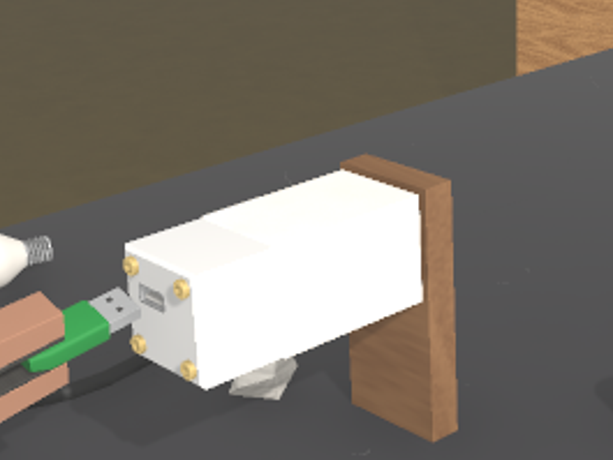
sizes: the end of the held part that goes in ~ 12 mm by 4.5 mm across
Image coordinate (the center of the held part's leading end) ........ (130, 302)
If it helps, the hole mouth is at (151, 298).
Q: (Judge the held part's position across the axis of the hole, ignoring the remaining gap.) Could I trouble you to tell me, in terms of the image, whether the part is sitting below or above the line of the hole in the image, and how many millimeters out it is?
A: Above, 1.1 mm

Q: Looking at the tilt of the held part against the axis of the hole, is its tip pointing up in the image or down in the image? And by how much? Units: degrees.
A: 7 deg up

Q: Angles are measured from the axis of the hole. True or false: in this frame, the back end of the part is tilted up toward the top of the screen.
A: False

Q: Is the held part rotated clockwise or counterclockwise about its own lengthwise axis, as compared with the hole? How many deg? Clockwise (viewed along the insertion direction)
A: Unclear from this view: probably between 28 deg clockwise and 0 deg. A closer look or another angle would help.

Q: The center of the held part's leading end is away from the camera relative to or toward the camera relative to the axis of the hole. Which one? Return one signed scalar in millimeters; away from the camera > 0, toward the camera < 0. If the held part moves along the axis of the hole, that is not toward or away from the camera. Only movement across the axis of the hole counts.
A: 1.4

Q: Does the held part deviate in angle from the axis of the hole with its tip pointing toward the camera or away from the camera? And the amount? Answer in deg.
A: 4 deg toward
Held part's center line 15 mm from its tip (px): (89, 323)
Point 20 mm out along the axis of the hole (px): (96, 317)
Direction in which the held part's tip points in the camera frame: [0.73, -0.37, 0.57]
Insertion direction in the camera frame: [0.73, -0.24, 0.63]
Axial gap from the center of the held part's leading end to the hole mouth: 6.8 mm
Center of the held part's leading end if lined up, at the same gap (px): (133, 304)
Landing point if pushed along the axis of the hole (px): (148, 295)
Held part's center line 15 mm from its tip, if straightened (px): (88, 317)
